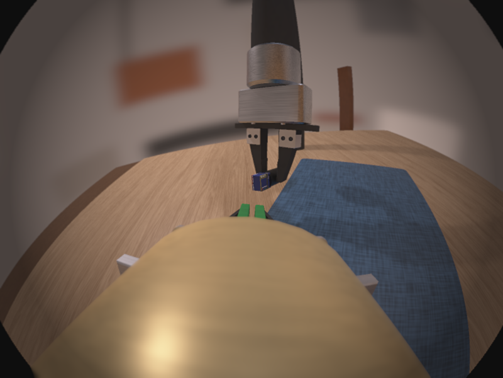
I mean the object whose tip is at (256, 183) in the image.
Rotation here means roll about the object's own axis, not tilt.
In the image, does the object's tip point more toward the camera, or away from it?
toward

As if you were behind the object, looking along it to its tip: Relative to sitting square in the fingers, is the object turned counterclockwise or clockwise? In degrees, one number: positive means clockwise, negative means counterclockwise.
7
